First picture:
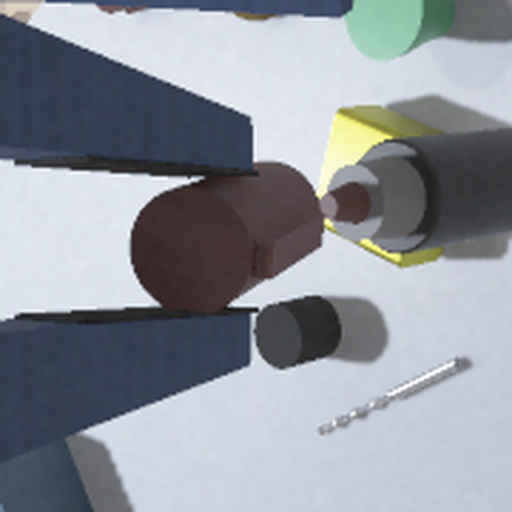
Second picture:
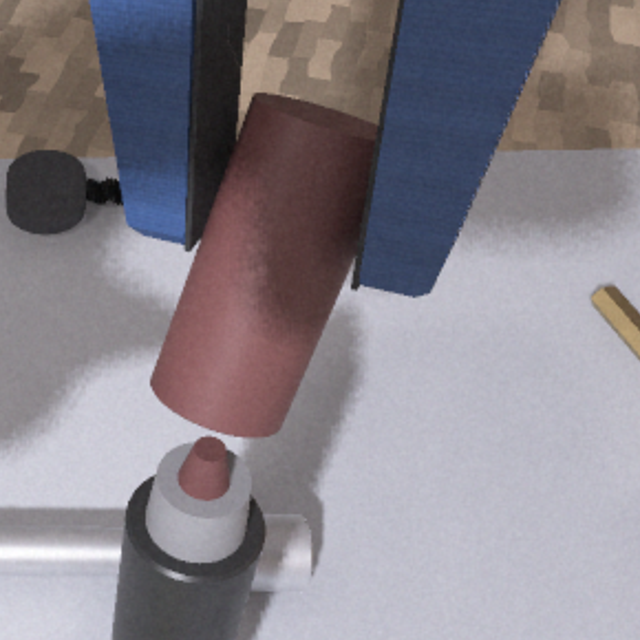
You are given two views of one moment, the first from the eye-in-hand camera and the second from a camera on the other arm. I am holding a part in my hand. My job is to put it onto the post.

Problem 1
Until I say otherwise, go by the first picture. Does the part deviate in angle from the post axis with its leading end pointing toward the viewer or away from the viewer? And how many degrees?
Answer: 27° away

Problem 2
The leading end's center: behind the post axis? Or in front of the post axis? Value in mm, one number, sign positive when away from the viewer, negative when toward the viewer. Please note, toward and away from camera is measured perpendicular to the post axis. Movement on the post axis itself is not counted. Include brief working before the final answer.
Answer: The first picture: leading end at [269, 213], post at [327, 206]
The second picture: leading end at [214, 403], post at [210, 448]
Let g be the gap along the axis, d the offset away from the first picture's camera, and s the offset downward in the first picture
s ≈ -0.2 mm
In the first picture it looks 8.8 mm out along the axis: 0.67 g + 0.74 d = 8.8
In the second picture it looks 5.5 mm out along the axis: 0.62 g - 0.77 d - 0.11 s = 5.5
Solving: g = 11.1 mm, d = 1.8 mm
Answer: 1.8

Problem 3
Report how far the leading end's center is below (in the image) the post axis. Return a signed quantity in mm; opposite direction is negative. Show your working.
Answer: Leading end at [269, 213], post at [327, 206]
Gap along the axis ≈ 11.0 mm
Pushed straight on, it lands at [318, 206]
Its miss has a component of 1.5 px toward the top of the picture
Scale that way ≈ 6.3 px/mm
Offset = 1.5 / 6.3 = 0.2 mm
Answer: -0.2

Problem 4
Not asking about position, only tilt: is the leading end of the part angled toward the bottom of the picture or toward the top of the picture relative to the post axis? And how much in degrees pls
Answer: 5° up
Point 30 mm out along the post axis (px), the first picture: [184, 227]
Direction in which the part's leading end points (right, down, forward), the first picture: [0.30, -0.19, 0.93]
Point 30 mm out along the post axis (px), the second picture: [244, 277]
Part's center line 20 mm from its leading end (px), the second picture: [276, 248]
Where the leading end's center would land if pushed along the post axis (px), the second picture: [203, 458]
